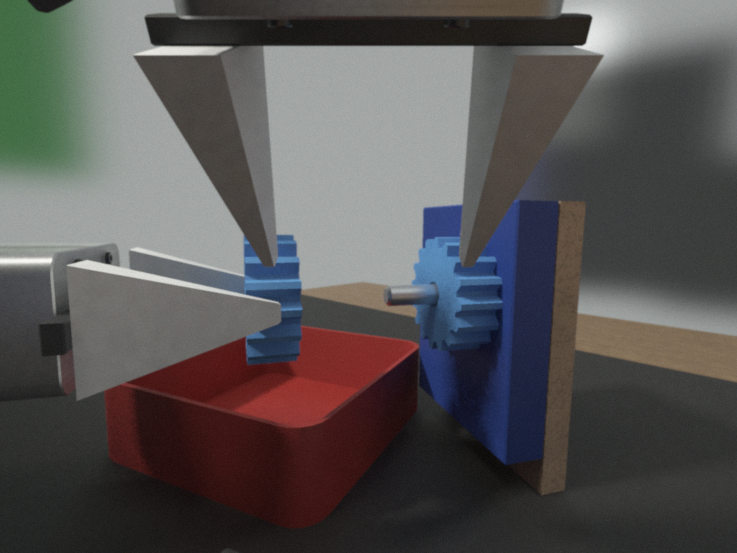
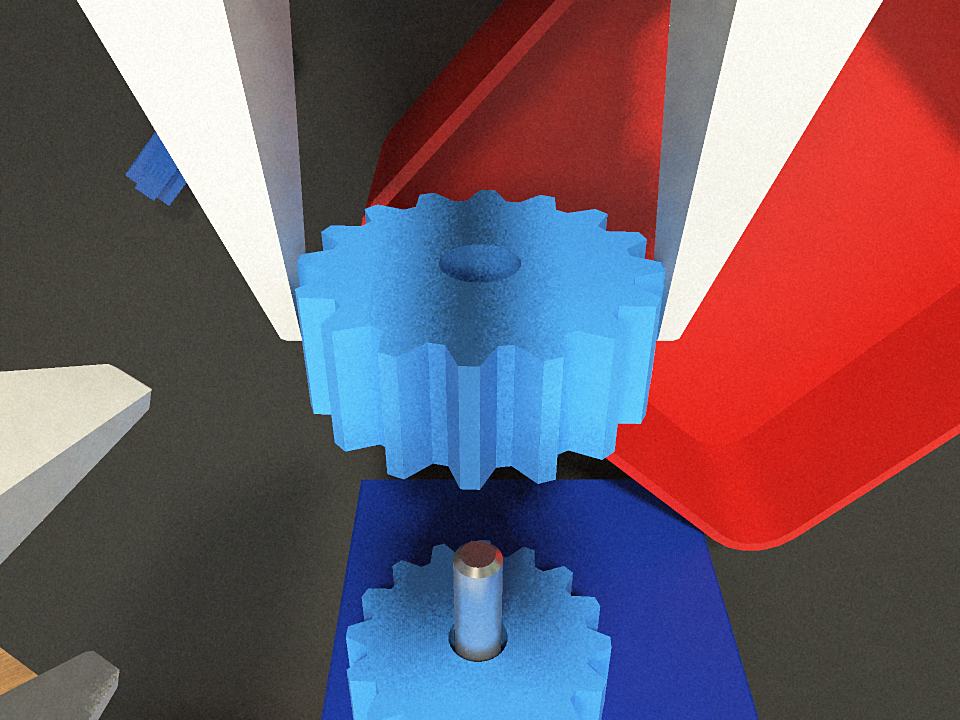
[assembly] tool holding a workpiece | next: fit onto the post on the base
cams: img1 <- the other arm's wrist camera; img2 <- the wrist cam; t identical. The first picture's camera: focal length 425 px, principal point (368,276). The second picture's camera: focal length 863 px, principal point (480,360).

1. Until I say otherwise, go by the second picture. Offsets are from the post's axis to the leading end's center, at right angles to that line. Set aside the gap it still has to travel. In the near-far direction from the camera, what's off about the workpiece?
It's too near the camera.

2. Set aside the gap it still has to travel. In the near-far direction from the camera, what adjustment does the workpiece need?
Move it farther from the camera.

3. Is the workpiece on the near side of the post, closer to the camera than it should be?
Yes
